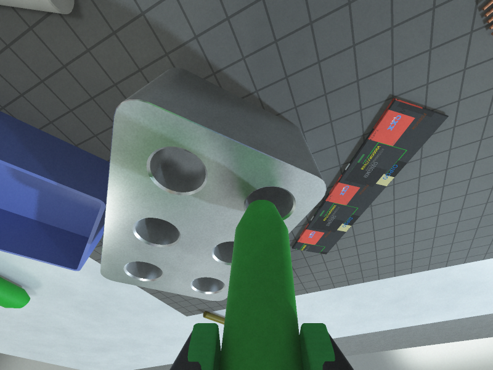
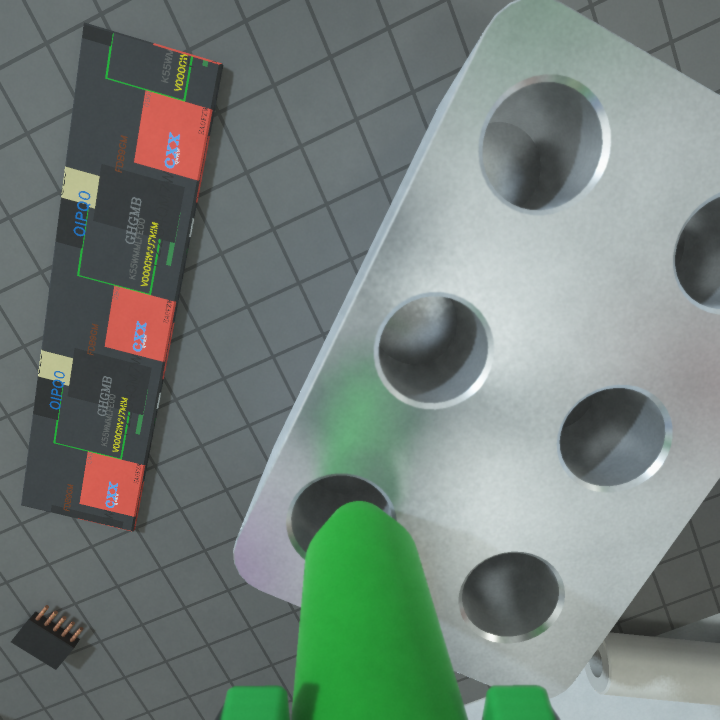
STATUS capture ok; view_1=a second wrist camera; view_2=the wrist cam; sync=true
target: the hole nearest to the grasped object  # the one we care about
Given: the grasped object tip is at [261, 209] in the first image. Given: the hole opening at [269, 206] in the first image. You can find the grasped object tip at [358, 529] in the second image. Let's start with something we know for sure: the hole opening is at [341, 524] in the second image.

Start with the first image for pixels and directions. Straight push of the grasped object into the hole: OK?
Not yet. Swing the grasped object's back end 3 deg to the right and 2 deg nearer to the camera, pivoting on its tip. Move the grasped object 3.8 mm to the right. Then guide it straight in.
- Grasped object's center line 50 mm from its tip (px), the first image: [260, 338]
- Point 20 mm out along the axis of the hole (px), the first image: [273, 241]
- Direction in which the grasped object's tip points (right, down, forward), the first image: [0.05, -0.67, 0.74]
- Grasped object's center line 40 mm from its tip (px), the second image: [373, 673]
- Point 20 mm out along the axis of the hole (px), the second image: [337, 583]
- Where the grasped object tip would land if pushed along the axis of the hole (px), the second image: [358, 523]
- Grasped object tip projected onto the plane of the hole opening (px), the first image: [261, 206]
